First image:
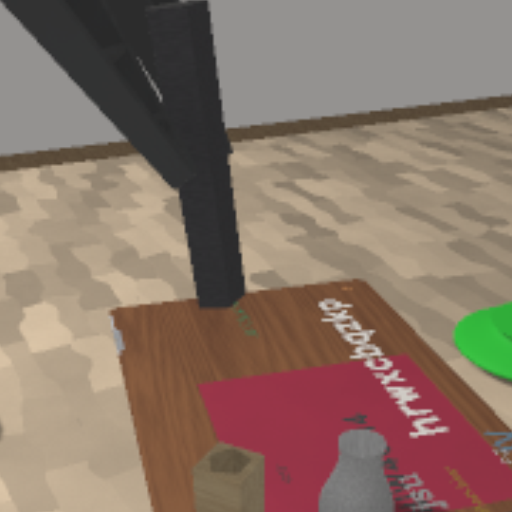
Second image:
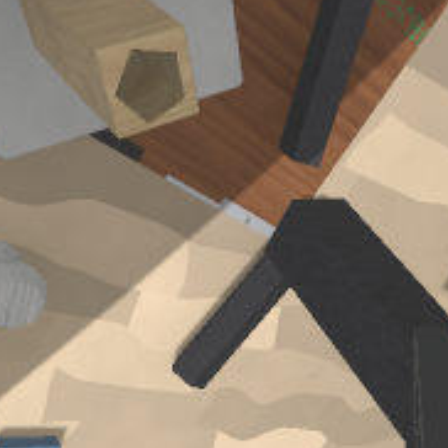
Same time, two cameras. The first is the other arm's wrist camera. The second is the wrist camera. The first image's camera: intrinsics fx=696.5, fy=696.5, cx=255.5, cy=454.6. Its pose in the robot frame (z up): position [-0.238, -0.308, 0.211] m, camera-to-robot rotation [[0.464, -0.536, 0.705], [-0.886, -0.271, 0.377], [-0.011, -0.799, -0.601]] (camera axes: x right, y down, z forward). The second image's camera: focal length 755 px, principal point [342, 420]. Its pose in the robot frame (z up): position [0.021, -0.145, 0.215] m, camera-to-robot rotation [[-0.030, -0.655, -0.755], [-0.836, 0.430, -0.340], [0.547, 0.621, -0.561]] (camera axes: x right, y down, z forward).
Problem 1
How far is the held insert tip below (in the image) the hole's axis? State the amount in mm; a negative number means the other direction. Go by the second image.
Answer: 1.4
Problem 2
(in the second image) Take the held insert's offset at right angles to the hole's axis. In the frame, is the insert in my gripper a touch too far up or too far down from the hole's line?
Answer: down
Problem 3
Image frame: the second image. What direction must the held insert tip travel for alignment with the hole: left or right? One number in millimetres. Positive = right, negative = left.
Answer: -0.1
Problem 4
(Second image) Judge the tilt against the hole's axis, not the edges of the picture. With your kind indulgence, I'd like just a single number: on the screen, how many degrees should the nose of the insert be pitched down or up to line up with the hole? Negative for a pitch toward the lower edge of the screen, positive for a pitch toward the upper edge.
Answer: -4°
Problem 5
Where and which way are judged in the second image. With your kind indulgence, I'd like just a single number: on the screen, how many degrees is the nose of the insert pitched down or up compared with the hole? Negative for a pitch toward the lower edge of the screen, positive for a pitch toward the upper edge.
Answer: +4°
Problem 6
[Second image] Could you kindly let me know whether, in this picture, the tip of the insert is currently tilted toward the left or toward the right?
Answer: The tip is tilted toward the right.
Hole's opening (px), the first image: [228, 461]
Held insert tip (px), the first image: [219, 298]
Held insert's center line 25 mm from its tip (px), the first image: [207, 222]
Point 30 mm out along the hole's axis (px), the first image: [225, 394]
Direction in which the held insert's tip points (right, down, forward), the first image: [0.11, 0.78, 0.61]
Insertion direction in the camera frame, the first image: [0.01, 0.80, 0.60]
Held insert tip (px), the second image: [307, 233]
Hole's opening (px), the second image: [151, 84]
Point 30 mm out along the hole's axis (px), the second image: [211, 139]
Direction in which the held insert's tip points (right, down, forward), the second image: [-0.48, -0.69, 0.54]
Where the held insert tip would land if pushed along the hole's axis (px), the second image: [152, 90]
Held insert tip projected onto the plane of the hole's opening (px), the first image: [227, 463]
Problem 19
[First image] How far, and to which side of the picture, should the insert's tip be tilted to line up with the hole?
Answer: 6° to the left
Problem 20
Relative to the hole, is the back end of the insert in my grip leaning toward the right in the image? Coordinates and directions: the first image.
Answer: No
